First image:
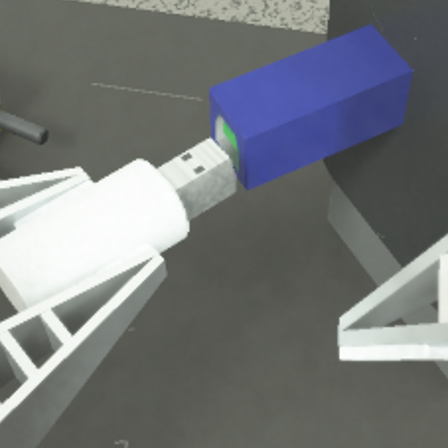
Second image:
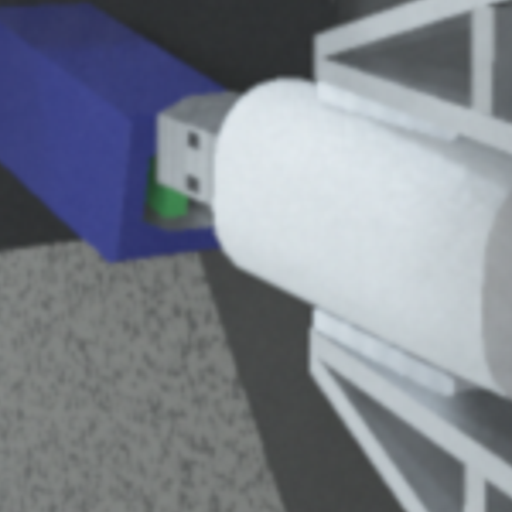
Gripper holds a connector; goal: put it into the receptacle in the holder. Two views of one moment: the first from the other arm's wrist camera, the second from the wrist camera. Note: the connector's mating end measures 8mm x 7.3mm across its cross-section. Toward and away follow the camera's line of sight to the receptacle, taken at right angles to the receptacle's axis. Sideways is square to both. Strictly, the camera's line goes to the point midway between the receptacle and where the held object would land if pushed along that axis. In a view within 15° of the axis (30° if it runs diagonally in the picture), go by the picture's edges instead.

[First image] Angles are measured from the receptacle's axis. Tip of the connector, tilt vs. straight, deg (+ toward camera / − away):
-5°

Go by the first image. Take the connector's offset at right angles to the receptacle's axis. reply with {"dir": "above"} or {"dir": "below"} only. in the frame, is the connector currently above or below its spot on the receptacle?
{"dir": "below"}

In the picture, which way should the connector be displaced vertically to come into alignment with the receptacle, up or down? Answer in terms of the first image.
Up

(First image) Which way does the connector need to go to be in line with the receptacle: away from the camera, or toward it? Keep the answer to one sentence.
It needs to go away from the camera.

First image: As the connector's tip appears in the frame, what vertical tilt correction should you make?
Tip tilted down
